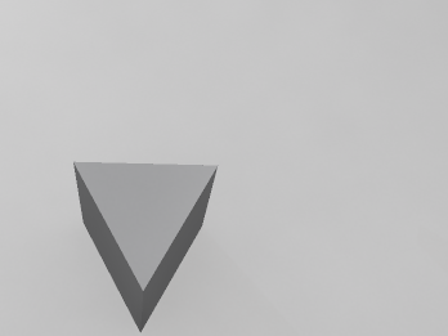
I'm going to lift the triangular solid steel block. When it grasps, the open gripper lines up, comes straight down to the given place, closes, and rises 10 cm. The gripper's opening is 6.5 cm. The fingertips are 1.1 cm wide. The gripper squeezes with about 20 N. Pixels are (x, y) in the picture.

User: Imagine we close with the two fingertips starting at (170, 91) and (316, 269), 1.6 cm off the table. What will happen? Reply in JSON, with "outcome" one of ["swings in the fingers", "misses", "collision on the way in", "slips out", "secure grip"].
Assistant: {"outcome": "misses"}
